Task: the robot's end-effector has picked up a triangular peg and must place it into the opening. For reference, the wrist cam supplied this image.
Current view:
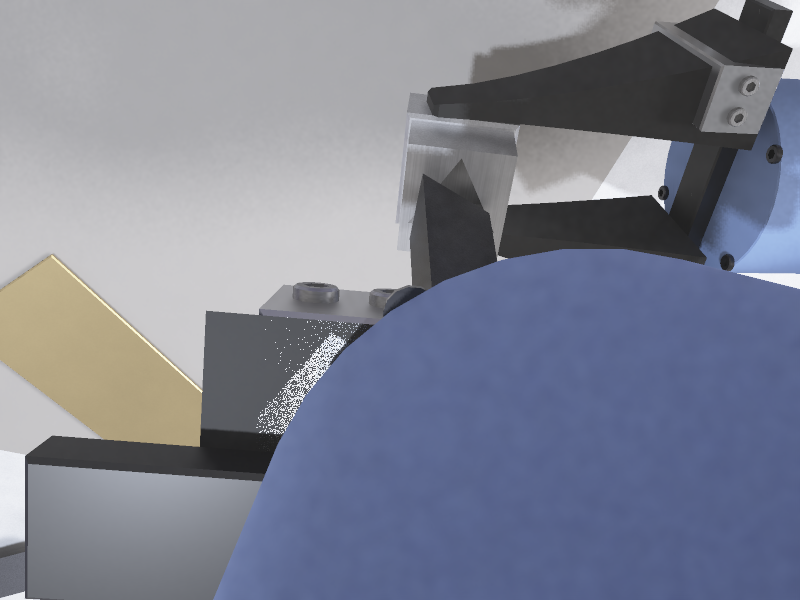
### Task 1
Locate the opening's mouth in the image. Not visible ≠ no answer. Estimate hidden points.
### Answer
[454, 205]

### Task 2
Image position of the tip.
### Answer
[440, 208]

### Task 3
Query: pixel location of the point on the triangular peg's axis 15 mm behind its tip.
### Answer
[444, 250]

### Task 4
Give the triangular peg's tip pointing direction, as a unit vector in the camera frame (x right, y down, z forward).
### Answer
[-0.03, -0.76, 0.65]

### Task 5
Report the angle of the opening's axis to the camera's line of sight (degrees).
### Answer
27

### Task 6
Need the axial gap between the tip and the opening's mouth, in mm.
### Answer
3.0

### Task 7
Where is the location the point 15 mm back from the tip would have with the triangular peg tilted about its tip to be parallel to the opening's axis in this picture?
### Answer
[439, 237]

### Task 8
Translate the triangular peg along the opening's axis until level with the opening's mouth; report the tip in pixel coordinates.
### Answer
[440, 202]

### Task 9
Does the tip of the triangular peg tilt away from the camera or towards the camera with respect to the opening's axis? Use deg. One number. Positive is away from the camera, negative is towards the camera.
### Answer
-15

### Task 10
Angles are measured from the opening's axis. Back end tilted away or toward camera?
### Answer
away

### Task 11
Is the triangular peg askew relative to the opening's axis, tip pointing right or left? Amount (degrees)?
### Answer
5 degrees left

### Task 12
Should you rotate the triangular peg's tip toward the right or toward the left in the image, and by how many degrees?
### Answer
Toward the right, 5°

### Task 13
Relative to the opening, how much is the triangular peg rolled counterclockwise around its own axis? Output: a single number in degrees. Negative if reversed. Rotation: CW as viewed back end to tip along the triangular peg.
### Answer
+27

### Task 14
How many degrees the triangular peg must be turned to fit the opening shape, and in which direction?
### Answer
27° clockwise

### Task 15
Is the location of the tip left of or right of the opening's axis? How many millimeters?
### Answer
3.5 mm left

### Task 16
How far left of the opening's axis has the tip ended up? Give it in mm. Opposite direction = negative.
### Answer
+3.5

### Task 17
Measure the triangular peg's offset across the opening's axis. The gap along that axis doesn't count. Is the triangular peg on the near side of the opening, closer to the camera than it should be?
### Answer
Yes
